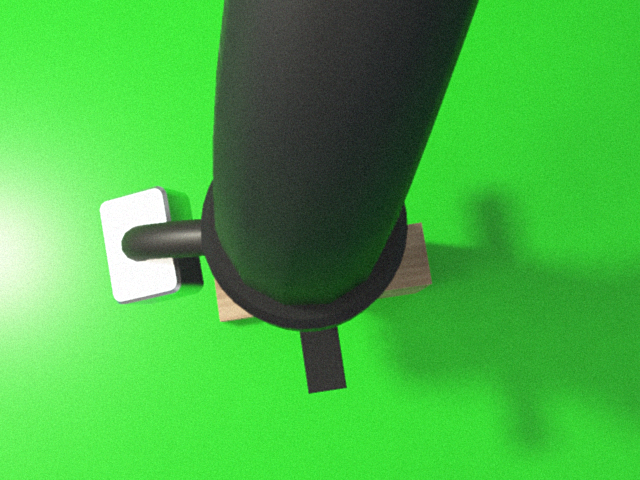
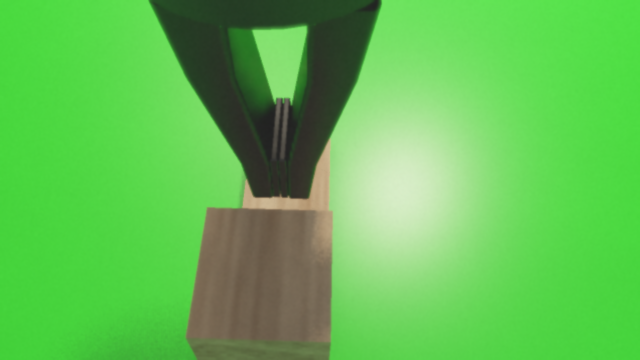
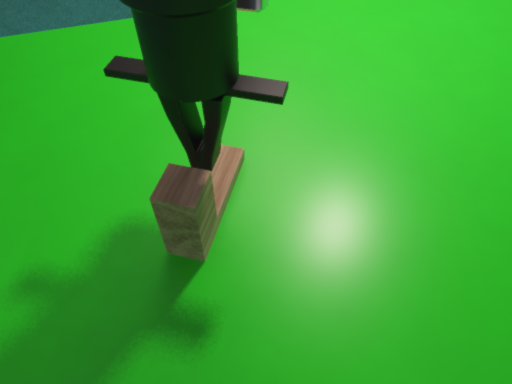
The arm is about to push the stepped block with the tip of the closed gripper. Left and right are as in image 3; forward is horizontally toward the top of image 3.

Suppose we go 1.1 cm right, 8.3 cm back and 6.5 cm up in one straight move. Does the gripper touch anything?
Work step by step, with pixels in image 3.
Path of the gripper's tip: (206, 159) to (203, 187)
Height above the table: 5.0 cm to 11.5 cm
After 2.2 cm, a finger hits the stepped block at (197, 169).
Answer: Yes.
